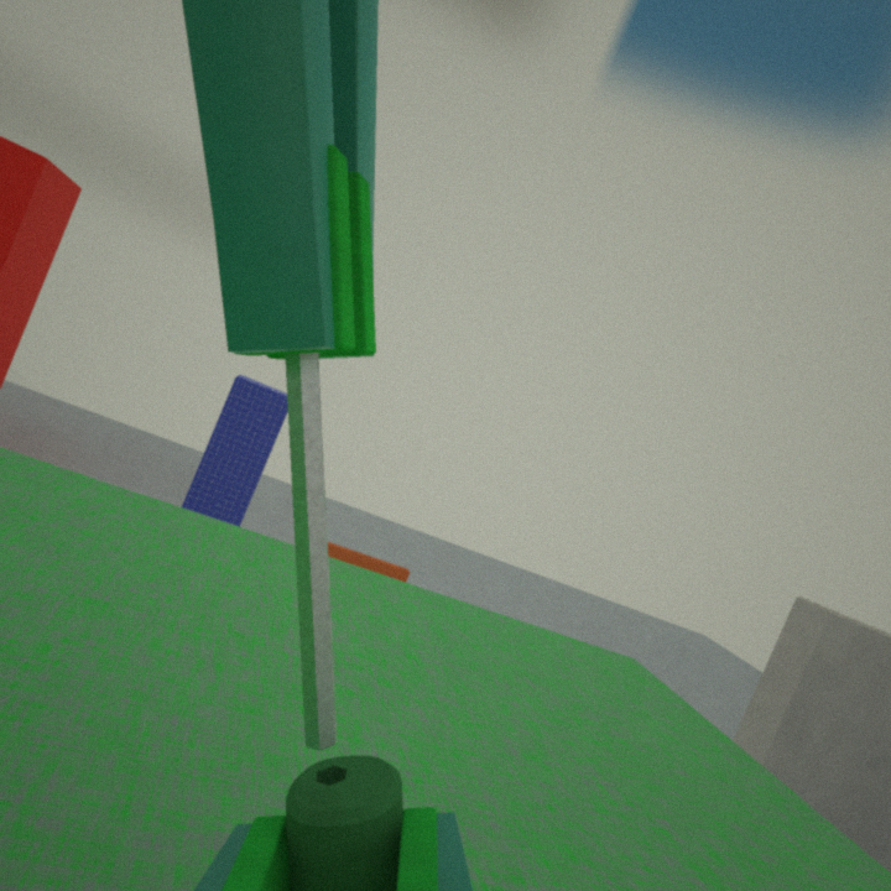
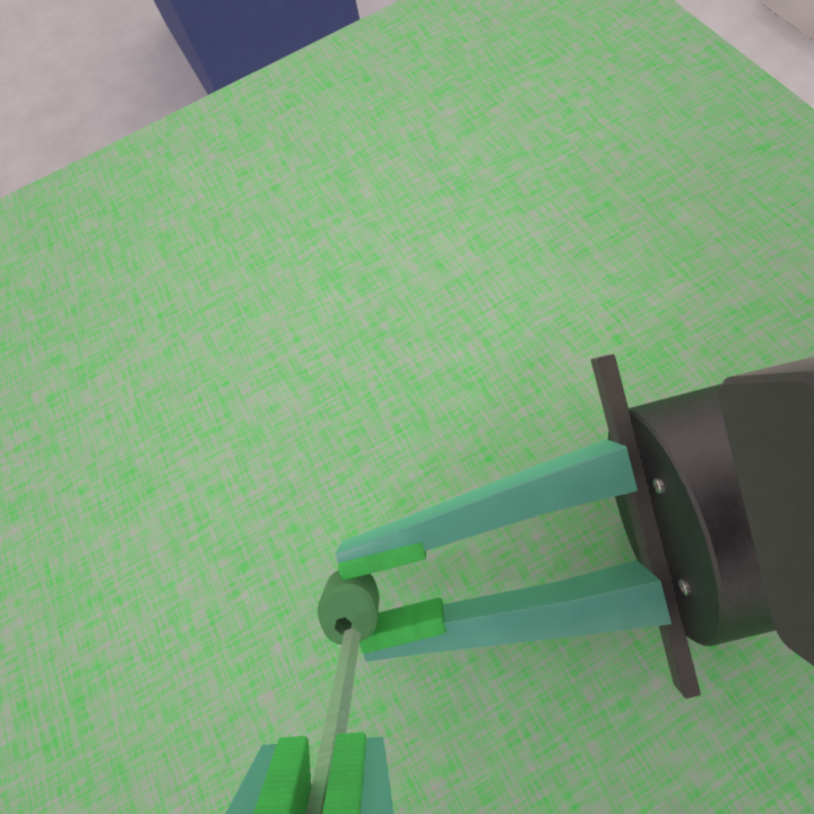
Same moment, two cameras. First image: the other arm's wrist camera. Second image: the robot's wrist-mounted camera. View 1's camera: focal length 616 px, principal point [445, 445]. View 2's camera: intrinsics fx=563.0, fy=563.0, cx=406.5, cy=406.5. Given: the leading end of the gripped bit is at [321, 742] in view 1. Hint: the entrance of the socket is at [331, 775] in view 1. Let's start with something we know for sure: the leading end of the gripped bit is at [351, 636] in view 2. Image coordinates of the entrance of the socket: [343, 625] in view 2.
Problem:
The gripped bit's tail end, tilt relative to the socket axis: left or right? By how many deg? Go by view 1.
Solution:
0.2 degrees right
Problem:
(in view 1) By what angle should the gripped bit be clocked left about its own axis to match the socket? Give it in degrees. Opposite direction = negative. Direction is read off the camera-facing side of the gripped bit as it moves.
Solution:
2.1
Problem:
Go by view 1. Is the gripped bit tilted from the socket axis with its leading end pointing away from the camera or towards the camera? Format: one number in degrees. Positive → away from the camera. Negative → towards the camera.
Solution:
0.8
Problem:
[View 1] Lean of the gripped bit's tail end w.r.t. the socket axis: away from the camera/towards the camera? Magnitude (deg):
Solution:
0.8 degrees towards
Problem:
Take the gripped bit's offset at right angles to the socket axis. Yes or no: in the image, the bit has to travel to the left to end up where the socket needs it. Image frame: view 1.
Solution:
No
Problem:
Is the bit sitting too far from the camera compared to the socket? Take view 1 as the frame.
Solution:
No
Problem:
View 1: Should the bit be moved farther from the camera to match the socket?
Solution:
Yes
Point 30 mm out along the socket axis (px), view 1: [322, 614]
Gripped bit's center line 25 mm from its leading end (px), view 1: [314, 603]
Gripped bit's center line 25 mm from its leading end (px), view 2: [344, 676]
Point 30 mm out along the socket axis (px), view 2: [332, 671]
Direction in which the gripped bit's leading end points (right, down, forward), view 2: [-0.02, -0.03, 1.00]
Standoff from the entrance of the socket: 8.3 mm
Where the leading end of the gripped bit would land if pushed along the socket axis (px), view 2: [354, 625]
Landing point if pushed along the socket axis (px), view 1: [324, 787]
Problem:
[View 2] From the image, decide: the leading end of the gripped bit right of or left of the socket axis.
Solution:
Right
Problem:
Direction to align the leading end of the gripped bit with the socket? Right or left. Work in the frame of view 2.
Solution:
Left
